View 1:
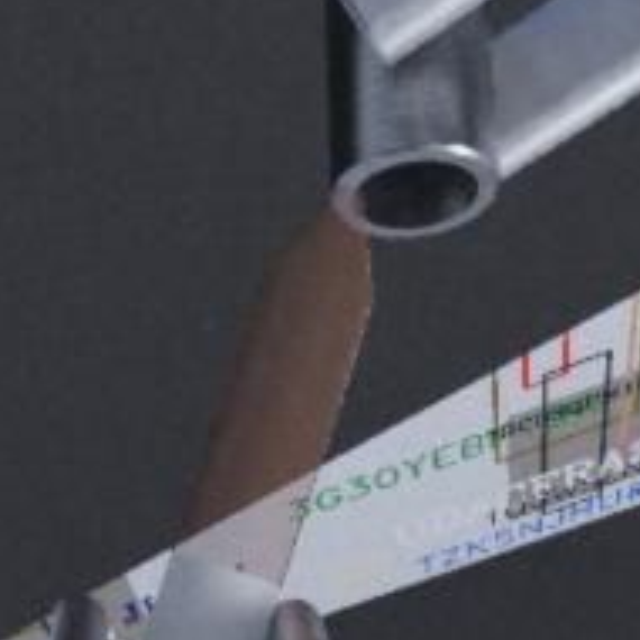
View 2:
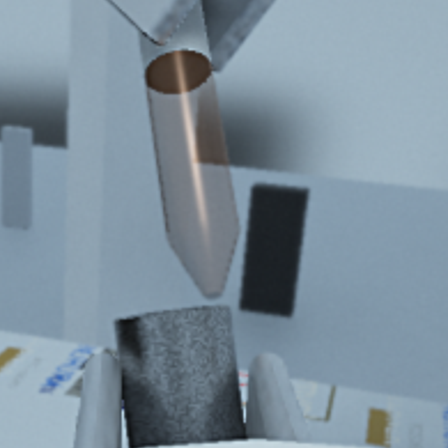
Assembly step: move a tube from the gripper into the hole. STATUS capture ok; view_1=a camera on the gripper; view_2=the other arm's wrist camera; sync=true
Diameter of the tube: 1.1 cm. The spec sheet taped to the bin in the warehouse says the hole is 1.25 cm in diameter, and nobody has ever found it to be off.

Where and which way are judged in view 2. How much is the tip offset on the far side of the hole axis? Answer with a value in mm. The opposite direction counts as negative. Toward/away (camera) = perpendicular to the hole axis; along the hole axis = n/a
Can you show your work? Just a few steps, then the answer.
View 2: tip at (213, 296), hole at (171, 311)
View 1: tip at (348, 191), hole at (414, 196)
Let g be the gap along the axis, d the offset away from view 2's camera, and s the offset to the right in view 2
s ≈ 6.2 mm
In view 2 it looks 1.5 mm out along the axis: 1.0 g - 0.03 d = 1.5
In view 1 it looks -6.3 mm across the axis (right is positive): -0.97 d - 0.22 s = -6.3
Solving: g = 1.7 mm, d = 5.1 mm
Answer: 5.1
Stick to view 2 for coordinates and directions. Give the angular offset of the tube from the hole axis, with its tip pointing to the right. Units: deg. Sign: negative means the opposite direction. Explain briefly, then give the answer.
Tip at (213, 296)
30 mm back along its center line: (185, 122)
If it were straight, that would be at (188, 91)
The difference has a component of 4.4 px to the left
At about 6.61 px/mm, that's 4.4 / 6.61 = 0.7 mm
Its tail end leans asin(0.7 / 30) = 1° that way, so its tip points to the right
Answer: 1
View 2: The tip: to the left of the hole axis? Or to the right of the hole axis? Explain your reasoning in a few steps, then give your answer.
Tip at (213, 296), hole at (171, 311)
Gap along the axis ≈ 1.7 mm
Pushed straight in, it lands at (214, 307)
Its miss has a component of 43.6 px to the right
Scale that way ≈ 7.0 px/mm
Offset = 43.6 / 7.0 = 6.2 mm
Answer: Right
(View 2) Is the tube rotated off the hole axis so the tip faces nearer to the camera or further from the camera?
Nearer
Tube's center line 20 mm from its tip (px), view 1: (286, 382)
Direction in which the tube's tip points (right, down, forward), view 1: [0.31, -0.95, 0.08]
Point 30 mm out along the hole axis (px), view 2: (145, 99)
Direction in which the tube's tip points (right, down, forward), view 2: [0.11, 0.93, -0.35]
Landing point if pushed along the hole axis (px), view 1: (347, 177)
